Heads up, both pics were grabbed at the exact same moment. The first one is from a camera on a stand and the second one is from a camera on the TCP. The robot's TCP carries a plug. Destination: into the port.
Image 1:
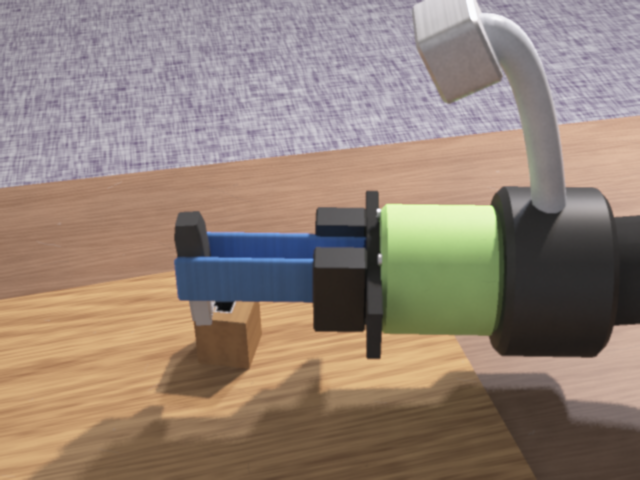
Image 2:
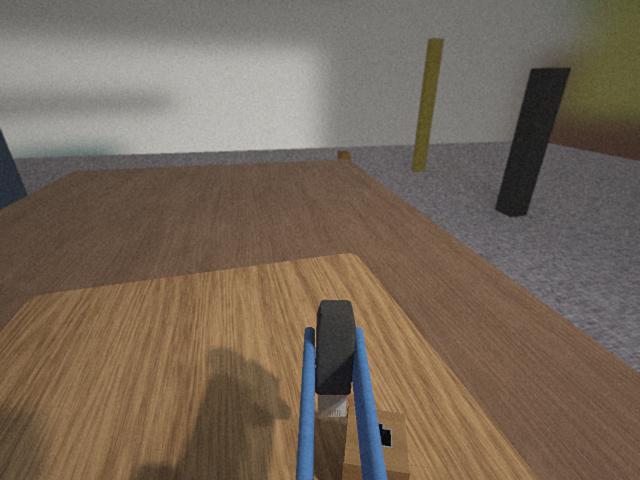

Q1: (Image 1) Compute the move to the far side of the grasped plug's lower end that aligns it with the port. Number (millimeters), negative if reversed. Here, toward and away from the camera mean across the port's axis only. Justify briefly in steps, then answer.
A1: Image 1: tip at (205, 317), port at (226, 303)
Image 2: tip at (331, 409), port at (376, 436)
Let g be the gap along the axis, d the offset away from image 1's camera, and s the offset to the right in image 1
s ≈ -10.1 mm
In image 1 it looks -5.1 mm out along the axis: 0.8 g + 0.61 d + 0.01 s = -5.1
In image 2 it looks -20.0 mm across the axis (right is positive): 0.9 d + 0.44 s = -20.0
Solving: g = 6.9 mm, d = -17.3 mm
Final answer: 17.3

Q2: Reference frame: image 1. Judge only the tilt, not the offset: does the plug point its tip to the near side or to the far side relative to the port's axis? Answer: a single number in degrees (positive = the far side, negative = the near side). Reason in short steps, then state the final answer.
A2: If it were straight, the plug would be seen about 52° from end-on
It's seen about 54° from end-on
Its tail end leans 54 - 52 = 2° to the far side, so its tip points to the near side
Final answer: -2

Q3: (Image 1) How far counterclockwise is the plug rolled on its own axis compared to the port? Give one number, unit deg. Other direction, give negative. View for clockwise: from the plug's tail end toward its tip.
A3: 9

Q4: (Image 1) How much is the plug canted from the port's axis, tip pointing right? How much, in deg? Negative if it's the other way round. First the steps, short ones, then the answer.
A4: Tip at (205, 317)
50 mm back along its center line: (188, 223)
If it were straight, that would be at (194, 224)
The difference has a component of 6.1 px left
At about 2.39 px/mm, that's 6.1 / 2.39 = 2.6 mm
Its tail end leans asin(2.6 / 50) = 3° that way, so its tip points right
Final answer: 3

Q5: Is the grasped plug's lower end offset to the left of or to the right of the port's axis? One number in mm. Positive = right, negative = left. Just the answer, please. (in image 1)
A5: -10.1
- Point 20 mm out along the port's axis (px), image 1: (222, 269)
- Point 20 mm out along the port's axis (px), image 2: (380, 403)
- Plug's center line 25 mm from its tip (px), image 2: (333, 364)
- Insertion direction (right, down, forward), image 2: [0.00, 0.90, 0.44]
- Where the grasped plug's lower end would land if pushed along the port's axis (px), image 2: (330, 420)
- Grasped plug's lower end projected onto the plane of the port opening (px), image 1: (206, 329)
